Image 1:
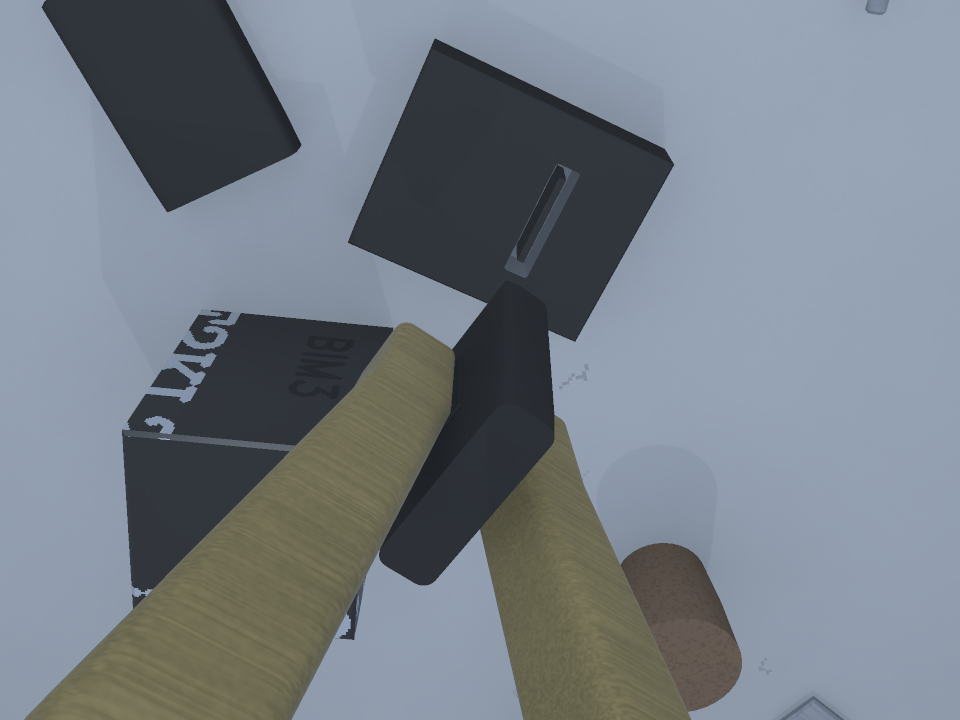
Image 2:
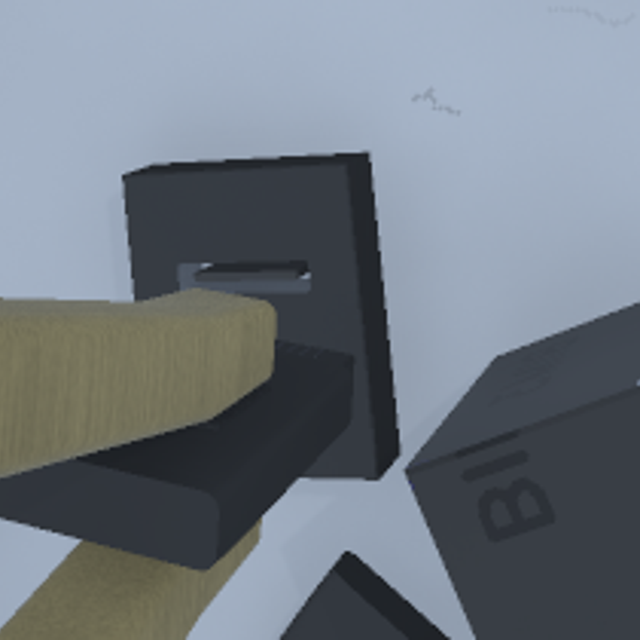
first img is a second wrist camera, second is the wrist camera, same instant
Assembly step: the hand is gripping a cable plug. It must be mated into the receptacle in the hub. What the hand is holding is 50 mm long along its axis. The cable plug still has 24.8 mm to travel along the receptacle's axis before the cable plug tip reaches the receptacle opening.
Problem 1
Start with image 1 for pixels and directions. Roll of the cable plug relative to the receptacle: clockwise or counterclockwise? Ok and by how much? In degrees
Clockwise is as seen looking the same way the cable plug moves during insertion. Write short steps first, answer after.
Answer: Across its tip, its midline runs from (467, 329) to (489, 343)
Matched to the receptacle, that would run from (466, 331) to (490, 341)
So it's rolled about 11° clockwise
Answer: clockwise, 11 degrees

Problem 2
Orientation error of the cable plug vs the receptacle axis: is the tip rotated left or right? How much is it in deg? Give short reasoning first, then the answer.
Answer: Tip at (478, 336)
50 mm back along its center line: (464, 498)
If it were straight, that would be at (471, 507)
The difference has a component of 7.0 px left
At about 8.24 px/mm, that's 7.0 / 8.24 = 0.8 mm
Its rear end leans asin(0.8 / 50) = 1° that way, so its tip points right
Answer: right, 1 degree

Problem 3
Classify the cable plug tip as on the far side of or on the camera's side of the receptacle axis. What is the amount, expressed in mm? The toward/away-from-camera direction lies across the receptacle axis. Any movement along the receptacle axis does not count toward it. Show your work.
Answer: Image 1: tip at (478, 336), receptacle at (541, 222)
Image 2: tip at (278, 355), receptacle at (242, 277)
Let g be the gap along the axis, d the offset away from image 1's camera, and s the offset to the right in image 1
s ≈ -11.6 mm
In image 1 it looks 17.2 mm out along the axis: 0.31 g + 0.94 d + 0.09 s = 17.2
In image 2 it looks 0.8 mm out along the axis: 0.45 g - 0.89 d + 0.03 s = 0.8
Solving: g = 24.8 mm, d = 11.2 mm
Answer: far side, 11.2 mm

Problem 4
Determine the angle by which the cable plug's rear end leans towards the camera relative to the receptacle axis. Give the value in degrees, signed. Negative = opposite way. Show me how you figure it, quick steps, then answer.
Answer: If it were straight, the cable plug would be seen about 25° from end-on
It's seen about 23° from end-on
Its rear end leans 25 - 23 = 2° towards the camera, so its tip points away from the camera
Answer: 2

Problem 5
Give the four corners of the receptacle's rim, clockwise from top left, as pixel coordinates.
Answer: (557, 163), (580, 174), (526, 278), (503, 268)

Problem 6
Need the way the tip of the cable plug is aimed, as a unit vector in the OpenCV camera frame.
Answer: [0.03, -0.41, 0.91]

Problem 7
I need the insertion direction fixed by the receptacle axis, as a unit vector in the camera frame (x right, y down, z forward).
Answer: [0.01, -0.44, 0.90]

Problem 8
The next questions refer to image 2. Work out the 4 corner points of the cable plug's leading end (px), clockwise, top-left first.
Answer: (206, 325), (355, 354), (353, 387), (204, 357)

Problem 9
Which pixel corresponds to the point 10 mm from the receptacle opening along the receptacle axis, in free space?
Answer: (216, 293)

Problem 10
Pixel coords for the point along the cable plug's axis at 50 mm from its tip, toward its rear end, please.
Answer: (95, 504)

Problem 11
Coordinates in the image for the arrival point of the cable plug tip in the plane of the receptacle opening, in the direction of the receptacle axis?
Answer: (338, 309)

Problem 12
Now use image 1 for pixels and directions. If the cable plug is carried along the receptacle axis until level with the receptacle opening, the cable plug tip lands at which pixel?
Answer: (480, 281)
